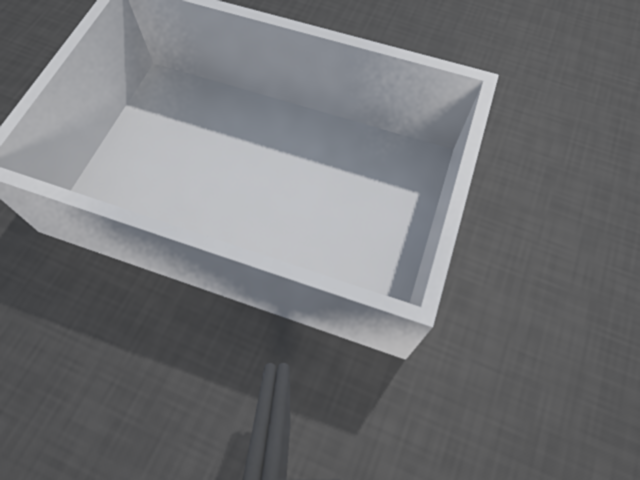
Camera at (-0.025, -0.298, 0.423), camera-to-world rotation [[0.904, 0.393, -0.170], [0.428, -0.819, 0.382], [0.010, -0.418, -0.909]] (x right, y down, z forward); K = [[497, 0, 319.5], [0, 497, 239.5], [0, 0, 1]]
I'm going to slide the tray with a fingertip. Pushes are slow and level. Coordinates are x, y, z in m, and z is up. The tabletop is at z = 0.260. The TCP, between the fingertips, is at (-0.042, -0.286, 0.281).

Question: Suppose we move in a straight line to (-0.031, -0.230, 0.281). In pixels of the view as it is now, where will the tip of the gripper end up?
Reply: (389, 244)

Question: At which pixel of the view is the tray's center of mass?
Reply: (256, 167)

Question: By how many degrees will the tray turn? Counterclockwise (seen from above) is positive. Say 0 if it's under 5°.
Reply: 21

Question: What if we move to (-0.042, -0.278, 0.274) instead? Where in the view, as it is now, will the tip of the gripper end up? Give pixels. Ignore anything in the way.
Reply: (291, 374)

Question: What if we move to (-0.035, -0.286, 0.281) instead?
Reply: (298, 406)
